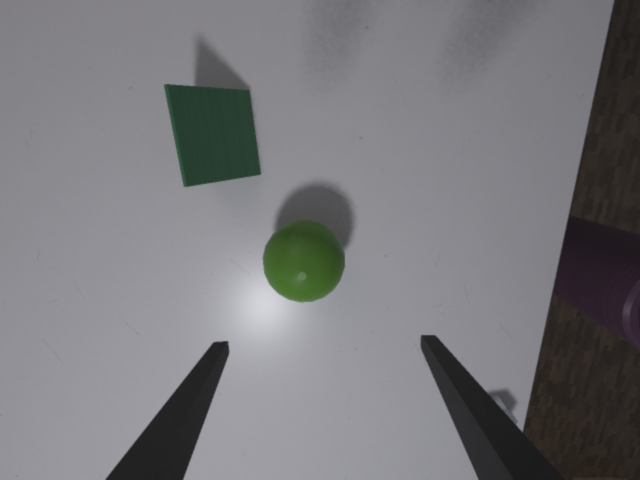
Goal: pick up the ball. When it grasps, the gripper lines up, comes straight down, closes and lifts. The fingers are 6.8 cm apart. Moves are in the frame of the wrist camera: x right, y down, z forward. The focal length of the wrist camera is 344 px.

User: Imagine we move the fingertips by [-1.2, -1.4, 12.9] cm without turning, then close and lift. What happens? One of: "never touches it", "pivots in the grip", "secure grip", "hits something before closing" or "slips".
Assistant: secure grip
